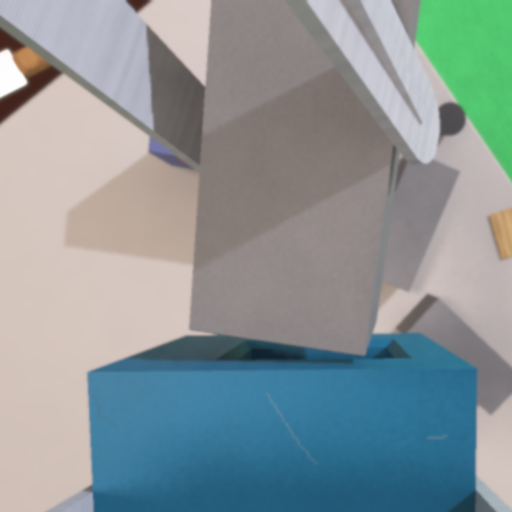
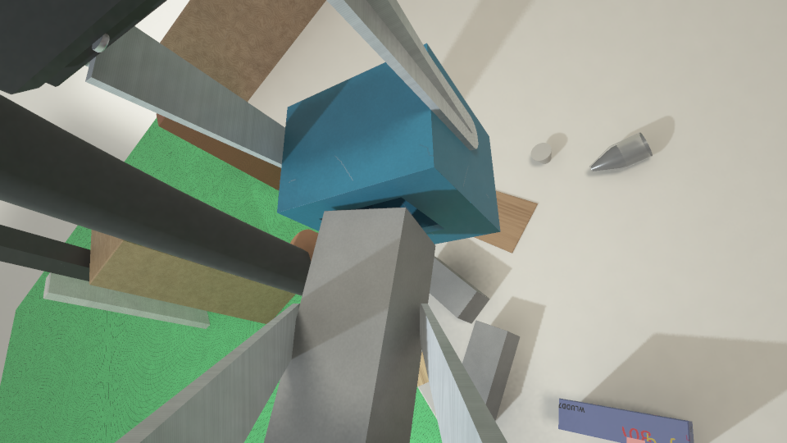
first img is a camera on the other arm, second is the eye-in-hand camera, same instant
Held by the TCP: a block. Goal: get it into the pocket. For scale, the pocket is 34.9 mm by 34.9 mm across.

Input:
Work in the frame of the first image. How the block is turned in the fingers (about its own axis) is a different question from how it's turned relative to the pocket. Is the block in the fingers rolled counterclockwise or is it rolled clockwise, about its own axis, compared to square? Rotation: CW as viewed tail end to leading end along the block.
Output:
Counterclockwise
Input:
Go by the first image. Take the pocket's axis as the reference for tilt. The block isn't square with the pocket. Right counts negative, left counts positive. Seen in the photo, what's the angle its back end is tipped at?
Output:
-7°
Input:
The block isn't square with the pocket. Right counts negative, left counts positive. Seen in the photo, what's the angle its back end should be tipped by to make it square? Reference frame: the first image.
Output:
7°
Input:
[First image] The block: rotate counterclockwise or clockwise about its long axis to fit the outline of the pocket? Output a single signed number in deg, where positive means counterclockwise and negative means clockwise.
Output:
7
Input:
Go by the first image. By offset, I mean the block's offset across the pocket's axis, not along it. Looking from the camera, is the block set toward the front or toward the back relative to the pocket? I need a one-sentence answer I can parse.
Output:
It is set toward the front.
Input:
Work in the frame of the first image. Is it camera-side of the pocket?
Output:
Yes.
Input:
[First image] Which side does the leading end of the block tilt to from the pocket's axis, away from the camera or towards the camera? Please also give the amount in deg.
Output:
8° away
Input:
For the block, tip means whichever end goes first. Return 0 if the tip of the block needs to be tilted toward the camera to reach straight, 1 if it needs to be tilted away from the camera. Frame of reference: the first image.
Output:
0
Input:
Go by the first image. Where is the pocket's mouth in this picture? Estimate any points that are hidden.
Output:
(316, 348)
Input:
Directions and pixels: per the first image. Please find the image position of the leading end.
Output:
(293, 326)
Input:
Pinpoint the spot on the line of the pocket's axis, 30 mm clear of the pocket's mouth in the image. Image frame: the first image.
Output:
(315, 215)
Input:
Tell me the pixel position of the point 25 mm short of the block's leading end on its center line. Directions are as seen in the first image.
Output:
(306, 207)
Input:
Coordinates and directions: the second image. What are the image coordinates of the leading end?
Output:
(382, 228)
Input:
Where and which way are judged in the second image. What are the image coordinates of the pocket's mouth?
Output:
(384, 224)
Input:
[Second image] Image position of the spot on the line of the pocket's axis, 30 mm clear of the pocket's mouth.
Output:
(384, 294)
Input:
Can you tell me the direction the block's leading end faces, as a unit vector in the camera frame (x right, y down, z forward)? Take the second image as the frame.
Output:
[0.17, -0.90, 0.40]
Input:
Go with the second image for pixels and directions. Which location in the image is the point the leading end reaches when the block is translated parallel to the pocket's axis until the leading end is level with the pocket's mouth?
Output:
(382, 215)
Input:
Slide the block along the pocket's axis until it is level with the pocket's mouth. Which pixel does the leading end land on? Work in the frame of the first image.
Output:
(293, 353)
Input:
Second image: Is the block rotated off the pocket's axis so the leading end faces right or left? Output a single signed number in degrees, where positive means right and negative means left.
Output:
10
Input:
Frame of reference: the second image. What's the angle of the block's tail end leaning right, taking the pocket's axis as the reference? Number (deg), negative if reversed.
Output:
-10
